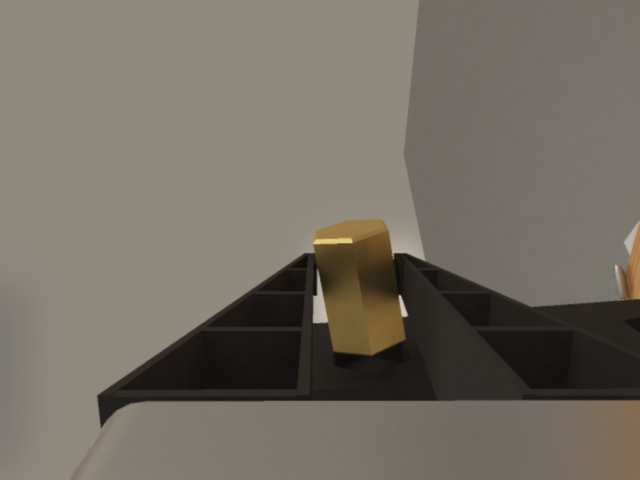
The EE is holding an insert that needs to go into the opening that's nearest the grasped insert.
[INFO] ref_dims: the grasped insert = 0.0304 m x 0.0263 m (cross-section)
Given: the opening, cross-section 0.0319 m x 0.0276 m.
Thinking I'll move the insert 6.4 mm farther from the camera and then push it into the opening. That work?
Not yet. Tilt the insert's rear end 6 deg right, pivoting on its leading end. Then make that move, and slide it straight in.
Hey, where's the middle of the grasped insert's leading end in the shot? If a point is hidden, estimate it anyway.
x=367, y=339
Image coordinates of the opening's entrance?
x=370, y=353
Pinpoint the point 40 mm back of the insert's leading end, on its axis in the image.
x=350, y=237
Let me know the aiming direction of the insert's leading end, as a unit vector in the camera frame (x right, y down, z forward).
[0.18, 0.95, 0.25]
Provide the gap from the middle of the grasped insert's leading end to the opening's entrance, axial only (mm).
9.0 mm
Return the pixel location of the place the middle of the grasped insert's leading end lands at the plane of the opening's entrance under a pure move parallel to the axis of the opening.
x=369, y=360
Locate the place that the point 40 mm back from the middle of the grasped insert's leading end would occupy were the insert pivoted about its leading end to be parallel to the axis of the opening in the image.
x=361, y=236
